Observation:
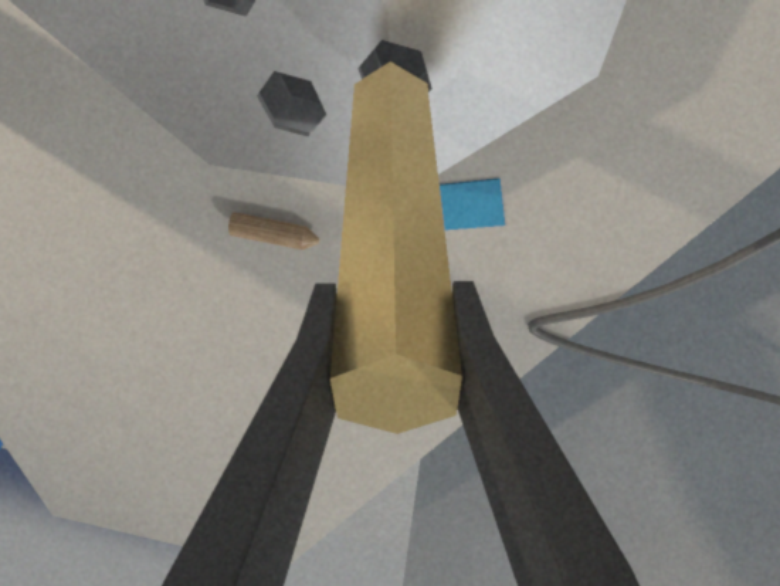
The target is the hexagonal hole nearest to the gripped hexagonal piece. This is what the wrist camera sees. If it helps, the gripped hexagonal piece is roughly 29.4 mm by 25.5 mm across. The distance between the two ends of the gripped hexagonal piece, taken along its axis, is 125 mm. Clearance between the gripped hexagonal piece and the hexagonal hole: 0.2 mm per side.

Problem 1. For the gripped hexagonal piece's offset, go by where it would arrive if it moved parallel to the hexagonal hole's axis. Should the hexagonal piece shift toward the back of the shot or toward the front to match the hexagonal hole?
Toward the back

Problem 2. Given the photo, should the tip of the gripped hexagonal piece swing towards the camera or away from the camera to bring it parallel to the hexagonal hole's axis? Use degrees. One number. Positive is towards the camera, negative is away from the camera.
7

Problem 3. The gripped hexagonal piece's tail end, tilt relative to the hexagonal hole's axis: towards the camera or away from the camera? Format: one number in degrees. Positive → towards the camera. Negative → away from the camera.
7

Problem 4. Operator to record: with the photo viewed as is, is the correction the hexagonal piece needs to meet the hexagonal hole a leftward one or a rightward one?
Leftward

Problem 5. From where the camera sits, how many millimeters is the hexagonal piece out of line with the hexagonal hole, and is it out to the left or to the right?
1.4 mm, to the right

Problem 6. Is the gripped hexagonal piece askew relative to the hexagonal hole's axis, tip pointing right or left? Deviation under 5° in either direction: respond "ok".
Left

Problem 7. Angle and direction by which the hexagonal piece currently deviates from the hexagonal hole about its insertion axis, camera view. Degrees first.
19° clockwise

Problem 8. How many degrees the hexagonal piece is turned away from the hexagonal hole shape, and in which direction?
19° clockwise

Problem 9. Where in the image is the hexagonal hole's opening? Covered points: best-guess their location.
[395, 78]

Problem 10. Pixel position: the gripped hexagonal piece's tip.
[391, 104]

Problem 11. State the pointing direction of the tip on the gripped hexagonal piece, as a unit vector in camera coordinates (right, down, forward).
[-0.03, -0.76, 0.64]

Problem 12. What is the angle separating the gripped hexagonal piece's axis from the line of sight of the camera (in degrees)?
26

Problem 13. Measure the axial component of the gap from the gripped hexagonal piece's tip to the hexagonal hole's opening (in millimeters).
21.8

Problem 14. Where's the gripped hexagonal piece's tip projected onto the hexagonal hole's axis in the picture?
[385, 109]

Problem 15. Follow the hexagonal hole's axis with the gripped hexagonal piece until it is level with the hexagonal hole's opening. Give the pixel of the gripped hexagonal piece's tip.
[400, 74]

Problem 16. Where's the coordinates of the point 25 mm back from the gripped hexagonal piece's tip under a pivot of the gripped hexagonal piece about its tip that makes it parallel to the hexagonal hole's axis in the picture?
[378, 145]
